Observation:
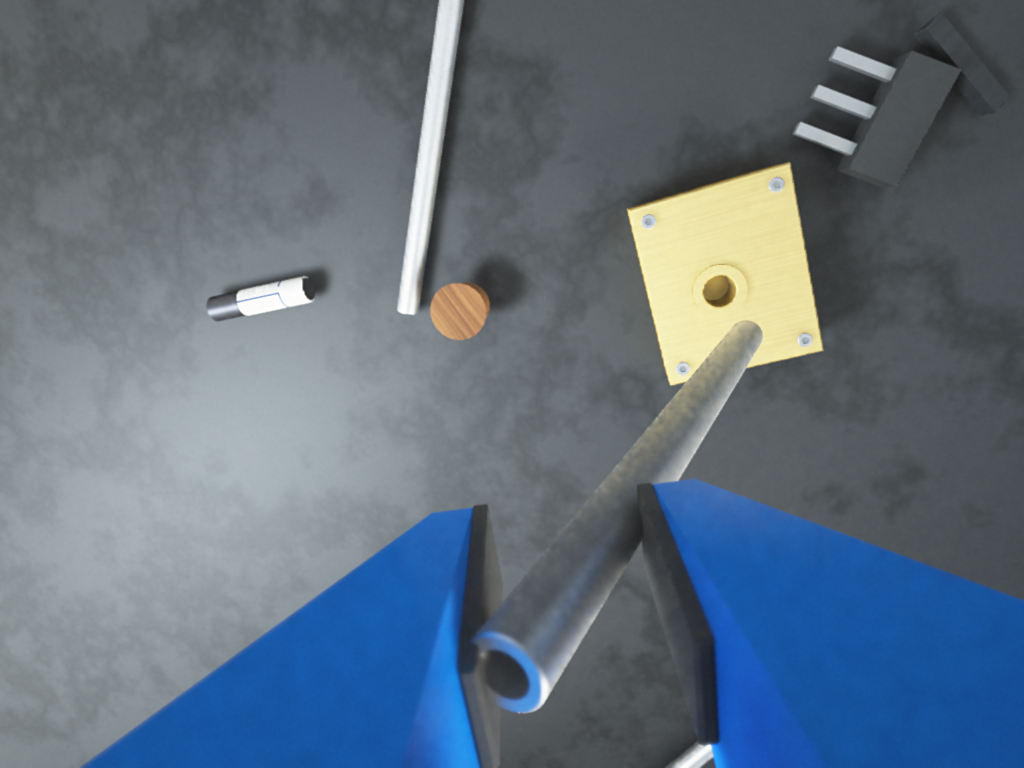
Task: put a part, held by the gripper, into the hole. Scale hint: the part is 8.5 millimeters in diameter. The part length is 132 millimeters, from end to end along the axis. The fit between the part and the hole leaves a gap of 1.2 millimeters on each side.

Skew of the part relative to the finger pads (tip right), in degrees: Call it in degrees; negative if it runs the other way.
+28

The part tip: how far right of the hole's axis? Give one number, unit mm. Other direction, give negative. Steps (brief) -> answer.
Tip at [745, 335], hole at [719, 291]
Gap along the axis ≈ 51.6 mm
Pushed straight in, it lands at [716, 304]
Its miss has a component of 2.6 px left
Scale that way ≈ 3.05 px/mm
Offset = 2.6 / 3.05 = 0.9 mm
Final answer: -0.9

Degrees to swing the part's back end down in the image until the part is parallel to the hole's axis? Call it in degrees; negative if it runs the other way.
-3

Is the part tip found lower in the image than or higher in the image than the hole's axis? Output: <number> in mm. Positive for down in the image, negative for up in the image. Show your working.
Tip at [745, 335], hole at [719, 291]
Gap along the axis ≈ 51.6 mm
Pushed straight in, it lands at [716, 304]
Its miss has a component of 13.2 px down in the image
Scale that way ≈ 2.95 px/mm
Offset = 13.2 / 2.95 = 4.5 mm
Final answer: +4.5

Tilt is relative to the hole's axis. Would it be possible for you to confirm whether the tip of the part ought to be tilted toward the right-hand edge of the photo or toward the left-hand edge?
It ought to be tilted toward the left-hand edge.

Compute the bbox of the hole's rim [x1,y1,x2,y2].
[703, 275, 736, 307]

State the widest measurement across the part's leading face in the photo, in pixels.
34 px

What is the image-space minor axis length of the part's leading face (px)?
31 px

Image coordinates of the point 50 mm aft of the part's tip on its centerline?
[703, 395]

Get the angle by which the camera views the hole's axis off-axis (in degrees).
12 degrees

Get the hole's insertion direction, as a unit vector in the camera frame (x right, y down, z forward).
[0.15, -0.28, 0.95]

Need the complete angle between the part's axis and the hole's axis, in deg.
20 degrees
